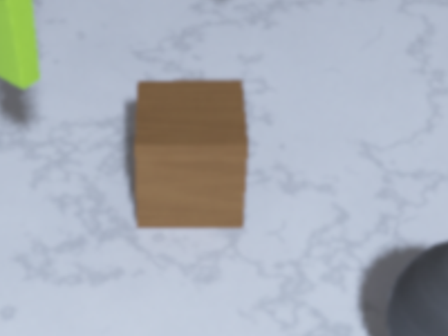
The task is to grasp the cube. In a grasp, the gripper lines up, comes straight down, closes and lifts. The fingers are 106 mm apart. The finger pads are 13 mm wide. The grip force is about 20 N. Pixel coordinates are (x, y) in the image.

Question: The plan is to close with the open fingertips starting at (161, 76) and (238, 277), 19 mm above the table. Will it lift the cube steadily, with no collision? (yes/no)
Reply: yes
